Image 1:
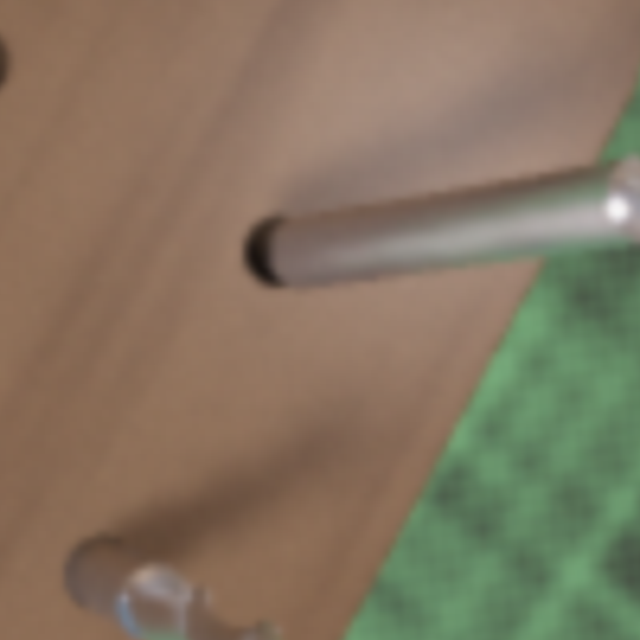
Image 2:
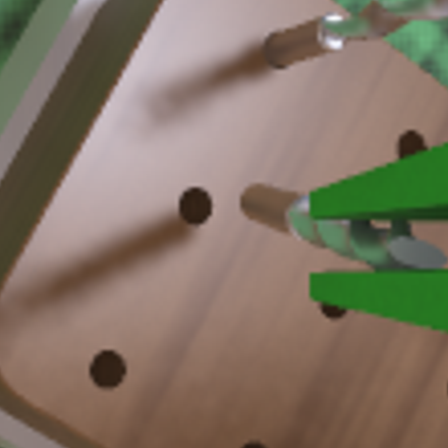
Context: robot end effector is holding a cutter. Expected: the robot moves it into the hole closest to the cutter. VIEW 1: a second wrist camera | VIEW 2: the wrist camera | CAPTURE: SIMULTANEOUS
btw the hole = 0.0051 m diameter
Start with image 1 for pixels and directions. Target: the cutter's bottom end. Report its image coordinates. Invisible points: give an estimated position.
(294, 254)
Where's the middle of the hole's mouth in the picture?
(277, 252)
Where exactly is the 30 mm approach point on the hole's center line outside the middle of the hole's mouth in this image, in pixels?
(461, 264)
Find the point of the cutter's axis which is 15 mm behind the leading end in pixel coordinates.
(460, 228)
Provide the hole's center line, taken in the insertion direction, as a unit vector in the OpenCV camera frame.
[-0.33, 0.00, 0.95]
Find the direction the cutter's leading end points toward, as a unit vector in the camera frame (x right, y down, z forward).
[-0.63, 0.12, 0.77]
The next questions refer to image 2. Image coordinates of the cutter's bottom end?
(257, 202)
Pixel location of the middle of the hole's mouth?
(195, 206)
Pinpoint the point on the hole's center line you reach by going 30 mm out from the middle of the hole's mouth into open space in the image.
(325, 189)
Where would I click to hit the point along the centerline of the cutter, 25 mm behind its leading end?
(301, 216)
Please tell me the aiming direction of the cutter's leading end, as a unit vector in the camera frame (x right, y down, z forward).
[0.02, -0.12, 0.99]
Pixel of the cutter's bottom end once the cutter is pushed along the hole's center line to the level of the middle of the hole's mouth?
(215, 207)
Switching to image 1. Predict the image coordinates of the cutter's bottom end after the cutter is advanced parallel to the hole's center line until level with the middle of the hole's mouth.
(237, 250)
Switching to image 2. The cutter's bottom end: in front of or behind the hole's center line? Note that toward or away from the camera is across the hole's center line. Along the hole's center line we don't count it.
behind
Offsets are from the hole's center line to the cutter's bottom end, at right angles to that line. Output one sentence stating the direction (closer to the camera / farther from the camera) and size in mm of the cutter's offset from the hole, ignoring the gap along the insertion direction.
The cutter is 2.8 mm farther from the camera.
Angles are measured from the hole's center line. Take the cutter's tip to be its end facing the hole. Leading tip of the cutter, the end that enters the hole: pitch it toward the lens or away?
Toward the lens
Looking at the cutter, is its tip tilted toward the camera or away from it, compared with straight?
away
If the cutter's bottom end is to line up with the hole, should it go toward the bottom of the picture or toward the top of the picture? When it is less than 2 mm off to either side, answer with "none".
none
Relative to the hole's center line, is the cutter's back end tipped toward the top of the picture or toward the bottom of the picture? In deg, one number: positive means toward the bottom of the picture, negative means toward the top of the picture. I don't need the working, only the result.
4
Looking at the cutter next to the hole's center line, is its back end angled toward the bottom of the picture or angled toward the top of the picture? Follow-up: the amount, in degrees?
down, 4°
